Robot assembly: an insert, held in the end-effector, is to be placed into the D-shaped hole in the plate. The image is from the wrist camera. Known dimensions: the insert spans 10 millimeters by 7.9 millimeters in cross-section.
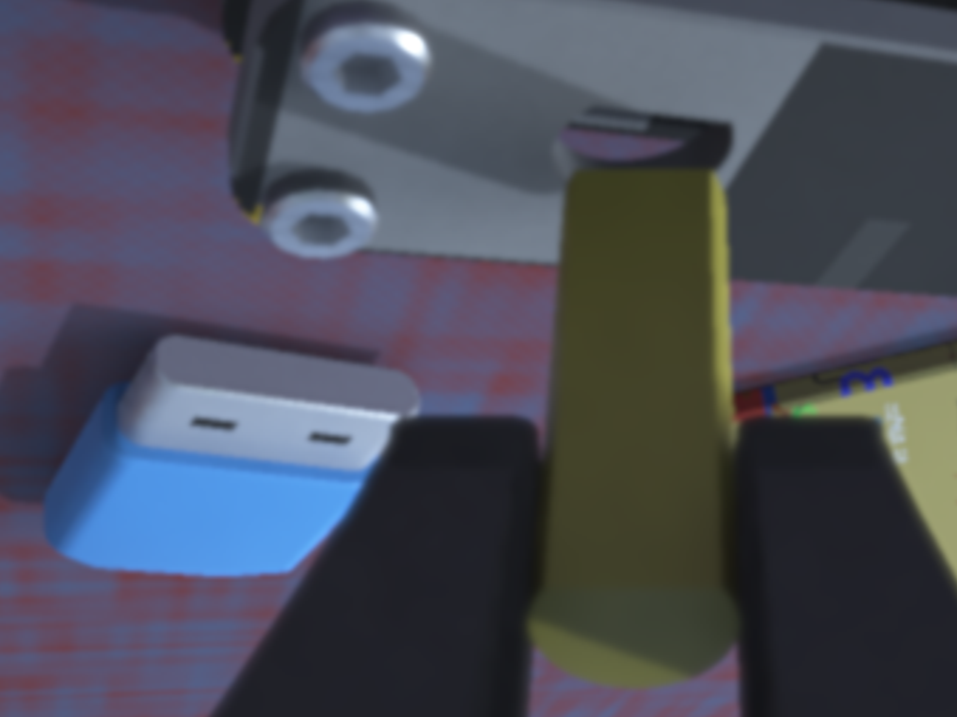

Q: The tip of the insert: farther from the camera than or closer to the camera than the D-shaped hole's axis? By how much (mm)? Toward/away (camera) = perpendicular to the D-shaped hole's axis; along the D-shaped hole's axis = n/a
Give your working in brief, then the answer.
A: Tip at [643, 207], D-shaped hole at [643, 150]
Gap along the axis ≈ 3.2 mm
Pushed straight in, it lands at [636, 165]
Its miss has a component of 13.7 px farther from the camera
Scale that way ≈ 9.57 px/mm
Offset = 13.7 / 9.57 = 1.4 mm
Final answer: farther, 1.4 mm
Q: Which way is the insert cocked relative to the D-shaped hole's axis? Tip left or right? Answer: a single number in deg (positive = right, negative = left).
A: 7
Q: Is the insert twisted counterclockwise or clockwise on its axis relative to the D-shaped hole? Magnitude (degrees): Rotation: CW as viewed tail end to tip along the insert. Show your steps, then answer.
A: Across its tip, its midline runs from [563, 207] to [724, 207]
Matched to the D-shaped hole, that would run from [566, 185] to [719, 230]
So it's rolled about 20° counterclockwise
Final answer: counterclockwise, 20 deg
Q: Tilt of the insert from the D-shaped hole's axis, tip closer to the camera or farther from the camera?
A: farther
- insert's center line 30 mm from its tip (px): [635, 580]
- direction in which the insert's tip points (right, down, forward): [0.00, -0.74, 0.67]
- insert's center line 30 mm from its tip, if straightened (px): [723, 667]
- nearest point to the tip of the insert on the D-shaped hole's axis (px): [651, 193]
